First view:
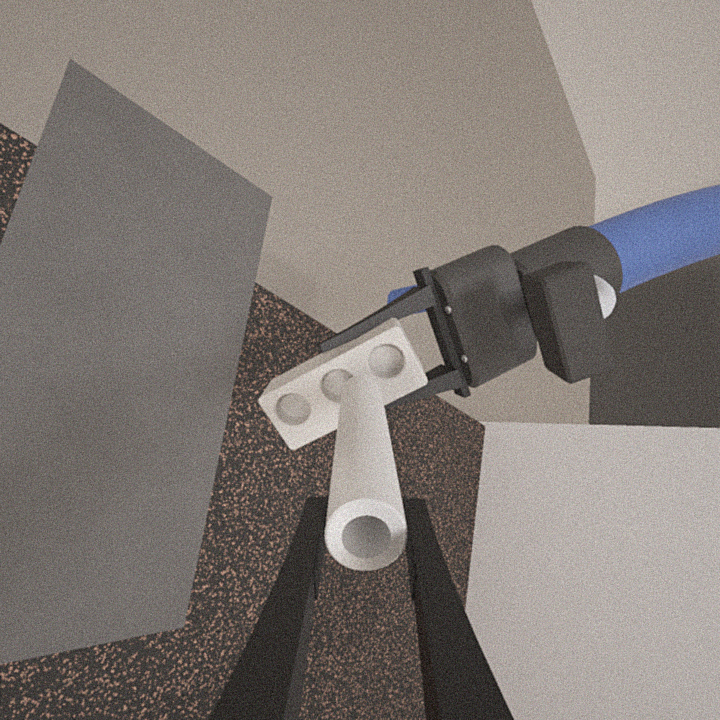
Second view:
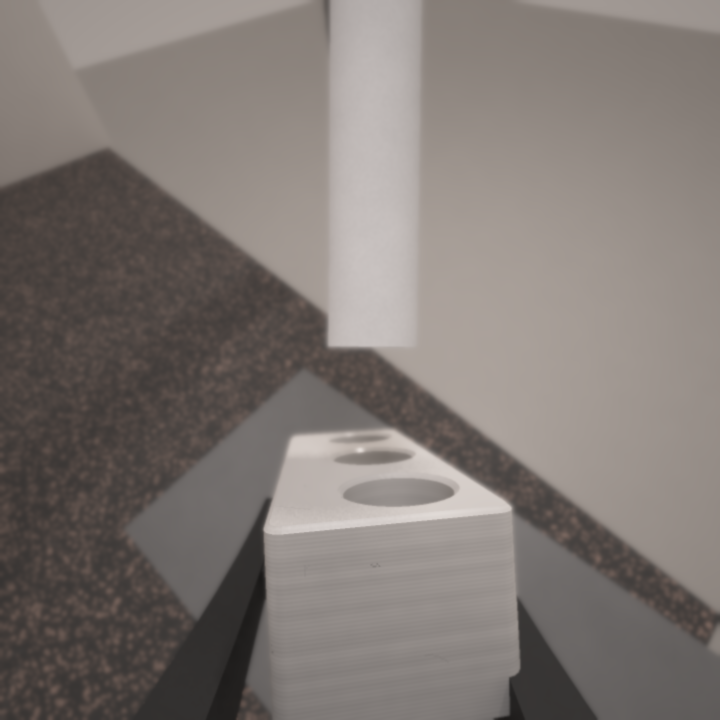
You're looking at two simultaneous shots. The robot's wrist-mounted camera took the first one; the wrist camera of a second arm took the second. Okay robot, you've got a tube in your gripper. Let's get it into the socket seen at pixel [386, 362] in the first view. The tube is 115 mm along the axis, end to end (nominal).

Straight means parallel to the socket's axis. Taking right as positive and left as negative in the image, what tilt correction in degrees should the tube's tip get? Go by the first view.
2°
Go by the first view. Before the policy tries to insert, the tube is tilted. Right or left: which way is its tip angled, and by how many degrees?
Left, 2 degrees
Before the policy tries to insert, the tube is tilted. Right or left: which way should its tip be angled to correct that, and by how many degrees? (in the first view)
Right, 2 degrees
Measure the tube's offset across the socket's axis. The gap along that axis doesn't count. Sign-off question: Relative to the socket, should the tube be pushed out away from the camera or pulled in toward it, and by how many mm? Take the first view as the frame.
In toward the camera, 8.3 mm
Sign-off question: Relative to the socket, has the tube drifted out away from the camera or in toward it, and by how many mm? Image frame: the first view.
Out away from the camera, 8.3 mm
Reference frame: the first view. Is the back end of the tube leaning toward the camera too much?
Yes
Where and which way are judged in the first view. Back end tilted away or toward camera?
toward
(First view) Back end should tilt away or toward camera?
away
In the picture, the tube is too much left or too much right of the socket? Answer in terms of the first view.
Too much left
